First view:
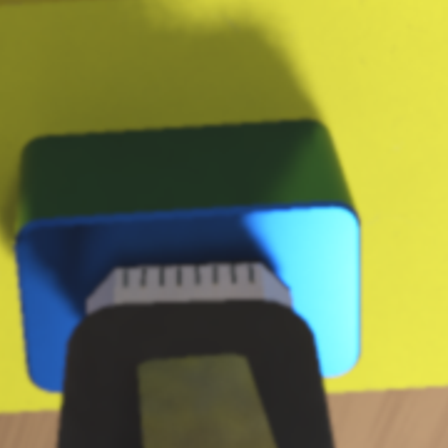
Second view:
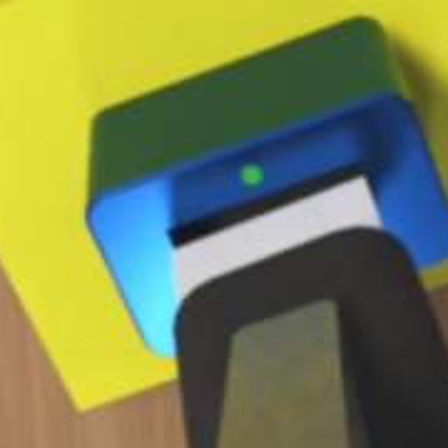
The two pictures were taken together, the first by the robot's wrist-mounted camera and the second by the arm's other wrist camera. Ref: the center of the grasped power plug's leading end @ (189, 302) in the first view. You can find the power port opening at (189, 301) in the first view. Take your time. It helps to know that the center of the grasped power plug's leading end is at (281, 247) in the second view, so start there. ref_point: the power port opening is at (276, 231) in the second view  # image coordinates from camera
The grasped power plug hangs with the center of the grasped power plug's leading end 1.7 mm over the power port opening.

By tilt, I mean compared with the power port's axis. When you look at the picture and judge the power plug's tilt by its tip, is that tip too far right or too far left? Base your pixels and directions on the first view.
The tip is too far right.
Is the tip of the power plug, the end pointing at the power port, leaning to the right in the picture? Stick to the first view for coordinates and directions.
Yes
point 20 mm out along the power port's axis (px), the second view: (295, 347)
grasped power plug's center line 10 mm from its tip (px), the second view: (296, 303)
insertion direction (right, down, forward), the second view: [-0.05, -0.39, 0.92]
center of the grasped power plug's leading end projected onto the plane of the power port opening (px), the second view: (279, 238)
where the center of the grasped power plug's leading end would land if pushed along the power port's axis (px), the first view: (188, 294)
